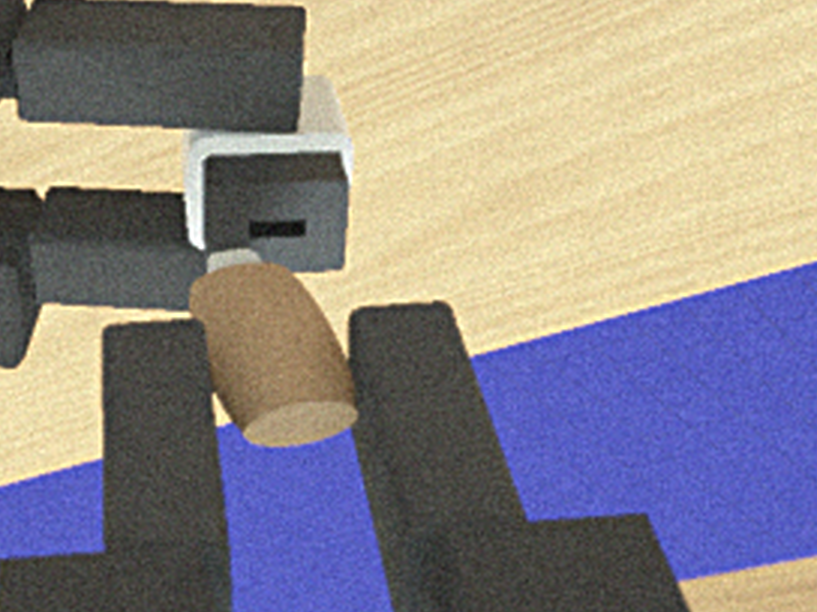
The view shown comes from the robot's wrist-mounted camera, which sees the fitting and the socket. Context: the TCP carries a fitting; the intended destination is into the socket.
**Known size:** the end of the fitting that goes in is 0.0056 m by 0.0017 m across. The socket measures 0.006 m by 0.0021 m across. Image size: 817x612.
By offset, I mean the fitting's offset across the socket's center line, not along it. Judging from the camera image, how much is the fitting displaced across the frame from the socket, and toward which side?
5.7 mm toward the left
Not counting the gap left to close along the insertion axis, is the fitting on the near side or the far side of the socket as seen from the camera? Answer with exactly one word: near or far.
far
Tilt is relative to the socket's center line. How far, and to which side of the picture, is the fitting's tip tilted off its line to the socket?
8° to the left
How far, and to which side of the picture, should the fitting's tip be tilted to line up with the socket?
8° to the right
